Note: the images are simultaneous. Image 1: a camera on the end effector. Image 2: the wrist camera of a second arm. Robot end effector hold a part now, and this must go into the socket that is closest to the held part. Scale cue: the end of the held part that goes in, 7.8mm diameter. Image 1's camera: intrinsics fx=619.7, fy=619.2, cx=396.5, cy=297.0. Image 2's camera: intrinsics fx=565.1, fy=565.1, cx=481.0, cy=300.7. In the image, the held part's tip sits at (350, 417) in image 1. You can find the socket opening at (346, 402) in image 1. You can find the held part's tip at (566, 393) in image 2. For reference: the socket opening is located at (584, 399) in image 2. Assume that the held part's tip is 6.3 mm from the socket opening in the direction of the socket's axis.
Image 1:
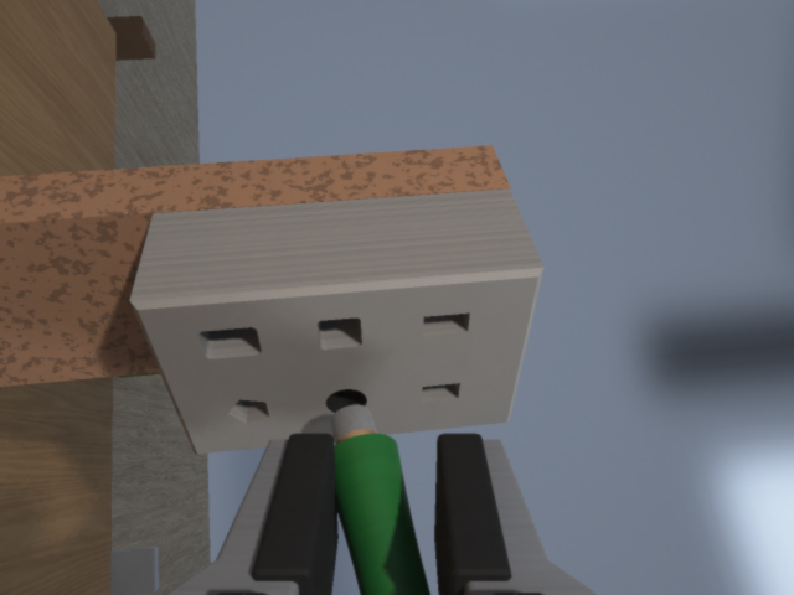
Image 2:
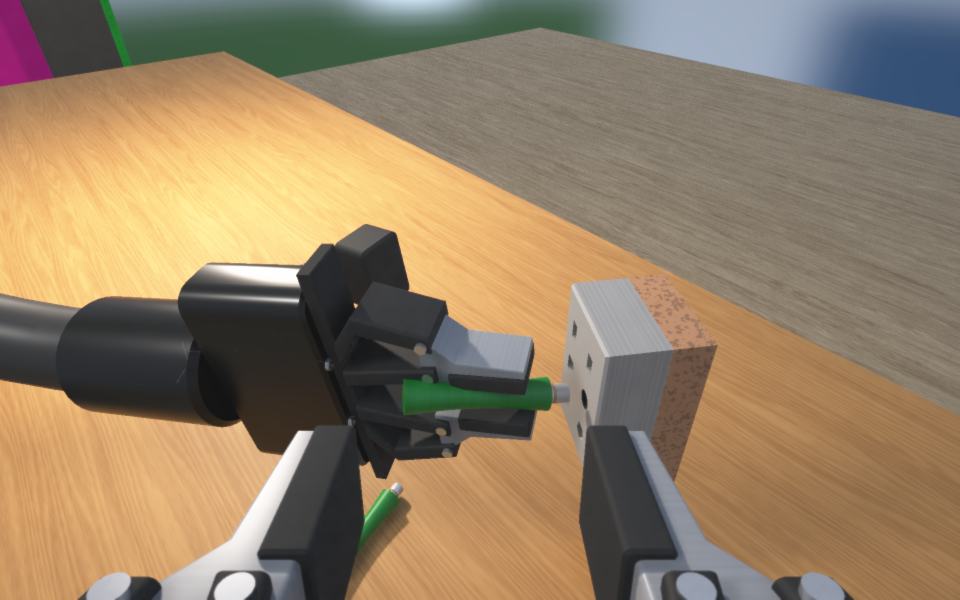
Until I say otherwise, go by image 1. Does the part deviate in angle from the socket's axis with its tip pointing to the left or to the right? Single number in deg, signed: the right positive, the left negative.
-8

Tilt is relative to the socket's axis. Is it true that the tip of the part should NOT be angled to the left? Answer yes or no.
yes

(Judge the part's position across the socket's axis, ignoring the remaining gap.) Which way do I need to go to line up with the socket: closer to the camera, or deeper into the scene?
Deeper into the scene.
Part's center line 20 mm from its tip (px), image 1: (375, 516)
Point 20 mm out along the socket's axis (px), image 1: (353, 494)
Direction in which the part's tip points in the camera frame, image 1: [-0.26, -0.69, 0.68]
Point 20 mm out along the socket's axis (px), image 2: (535, 404)
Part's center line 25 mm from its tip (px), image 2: (506, 394)
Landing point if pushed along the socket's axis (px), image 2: (581, 391)
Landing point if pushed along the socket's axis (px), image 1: (348, 390)
